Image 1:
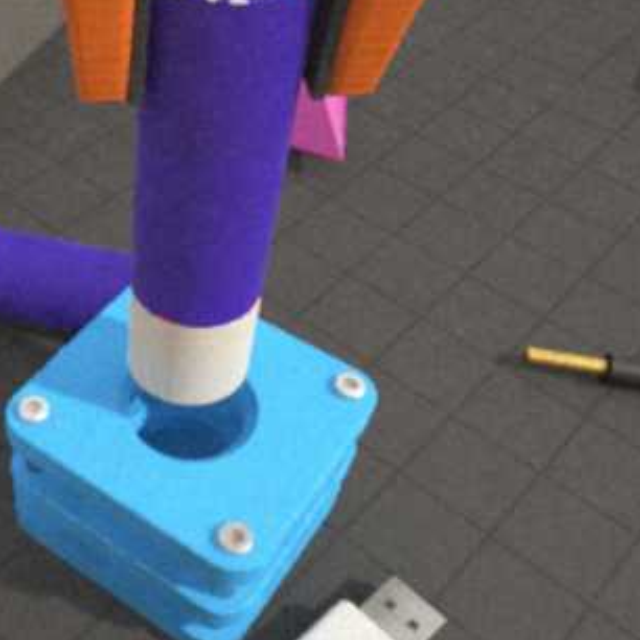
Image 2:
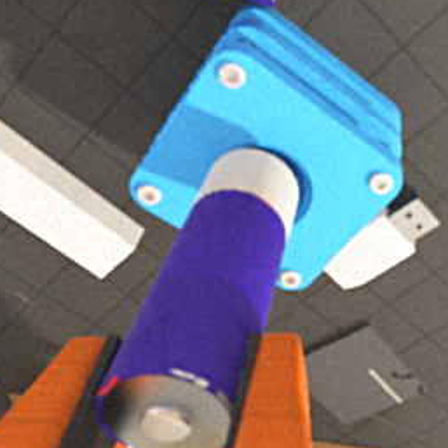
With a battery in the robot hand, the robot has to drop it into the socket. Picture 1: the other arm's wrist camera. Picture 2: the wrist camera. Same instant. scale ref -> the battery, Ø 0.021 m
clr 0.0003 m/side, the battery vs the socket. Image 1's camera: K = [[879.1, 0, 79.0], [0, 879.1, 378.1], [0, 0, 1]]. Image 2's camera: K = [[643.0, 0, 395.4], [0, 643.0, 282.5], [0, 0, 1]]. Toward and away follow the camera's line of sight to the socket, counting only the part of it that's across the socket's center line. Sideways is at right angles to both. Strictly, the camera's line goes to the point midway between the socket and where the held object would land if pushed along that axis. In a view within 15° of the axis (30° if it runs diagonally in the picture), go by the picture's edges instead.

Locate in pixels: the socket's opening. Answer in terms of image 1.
(187, 404)
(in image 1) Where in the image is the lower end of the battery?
(187, 360)
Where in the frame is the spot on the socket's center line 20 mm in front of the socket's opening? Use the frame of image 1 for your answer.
(198, 329)
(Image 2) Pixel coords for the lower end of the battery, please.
(253, 189)
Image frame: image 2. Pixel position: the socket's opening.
(261, 189)
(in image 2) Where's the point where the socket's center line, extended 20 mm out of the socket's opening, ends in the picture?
(247, 236)
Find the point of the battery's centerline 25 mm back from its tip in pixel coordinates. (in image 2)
(231, 249)
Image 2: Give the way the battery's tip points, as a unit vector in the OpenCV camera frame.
[0.01, -0.61, 0.79]
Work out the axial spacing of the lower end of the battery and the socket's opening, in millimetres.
7.0
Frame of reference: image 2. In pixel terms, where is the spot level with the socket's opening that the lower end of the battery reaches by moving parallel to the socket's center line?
(258, 174)
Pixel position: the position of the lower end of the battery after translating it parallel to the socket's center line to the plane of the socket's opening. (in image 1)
(183, 385)
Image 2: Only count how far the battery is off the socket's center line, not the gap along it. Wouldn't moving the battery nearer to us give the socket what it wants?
No
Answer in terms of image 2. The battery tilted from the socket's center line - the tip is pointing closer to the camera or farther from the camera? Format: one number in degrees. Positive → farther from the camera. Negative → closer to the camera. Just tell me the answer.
2
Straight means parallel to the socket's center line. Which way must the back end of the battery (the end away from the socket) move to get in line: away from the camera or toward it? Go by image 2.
Away from the camera
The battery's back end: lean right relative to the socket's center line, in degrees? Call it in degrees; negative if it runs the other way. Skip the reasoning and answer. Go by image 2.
-1
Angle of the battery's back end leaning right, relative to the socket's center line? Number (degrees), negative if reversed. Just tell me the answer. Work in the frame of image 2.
-1
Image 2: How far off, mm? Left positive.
1.8 mm
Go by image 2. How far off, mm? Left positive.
1.8 mm
